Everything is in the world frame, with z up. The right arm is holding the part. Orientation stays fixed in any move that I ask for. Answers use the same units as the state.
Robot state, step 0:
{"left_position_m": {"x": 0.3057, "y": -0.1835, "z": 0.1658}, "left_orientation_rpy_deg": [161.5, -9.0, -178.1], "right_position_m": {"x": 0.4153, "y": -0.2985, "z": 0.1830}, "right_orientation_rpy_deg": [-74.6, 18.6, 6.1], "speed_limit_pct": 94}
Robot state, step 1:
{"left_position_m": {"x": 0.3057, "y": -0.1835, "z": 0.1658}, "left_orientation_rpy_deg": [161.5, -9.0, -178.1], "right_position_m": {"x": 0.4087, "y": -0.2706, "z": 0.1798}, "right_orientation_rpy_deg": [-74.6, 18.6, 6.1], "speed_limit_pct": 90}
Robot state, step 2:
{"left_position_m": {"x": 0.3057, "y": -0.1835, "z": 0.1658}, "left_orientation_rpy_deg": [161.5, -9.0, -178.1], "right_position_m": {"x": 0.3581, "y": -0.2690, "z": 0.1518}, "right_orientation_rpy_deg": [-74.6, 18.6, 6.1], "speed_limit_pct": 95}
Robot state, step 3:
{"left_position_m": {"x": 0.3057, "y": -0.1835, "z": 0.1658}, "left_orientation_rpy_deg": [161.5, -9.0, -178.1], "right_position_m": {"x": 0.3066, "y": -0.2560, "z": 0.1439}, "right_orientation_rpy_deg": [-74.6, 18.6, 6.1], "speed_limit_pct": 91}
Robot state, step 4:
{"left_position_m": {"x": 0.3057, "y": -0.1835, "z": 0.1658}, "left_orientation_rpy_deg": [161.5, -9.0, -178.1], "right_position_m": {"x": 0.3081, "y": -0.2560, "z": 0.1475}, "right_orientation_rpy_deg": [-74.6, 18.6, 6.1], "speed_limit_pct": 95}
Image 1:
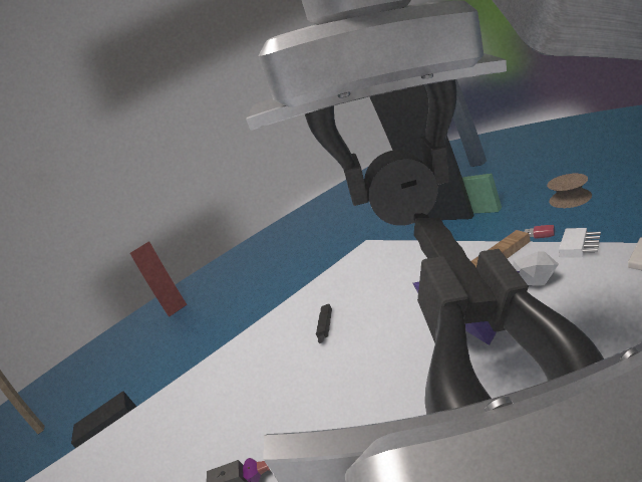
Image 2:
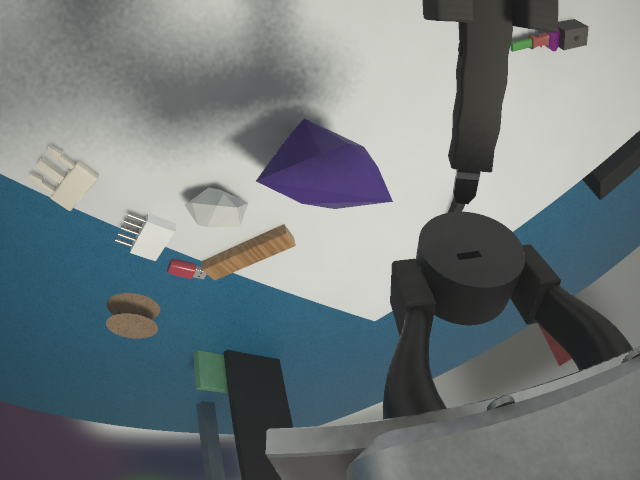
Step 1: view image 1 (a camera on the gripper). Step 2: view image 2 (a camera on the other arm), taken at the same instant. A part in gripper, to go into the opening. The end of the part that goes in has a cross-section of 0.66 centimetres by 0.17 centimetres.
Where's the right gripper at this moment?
{"x": 0.3081, "y": -0.2560, "z": 0.1475}
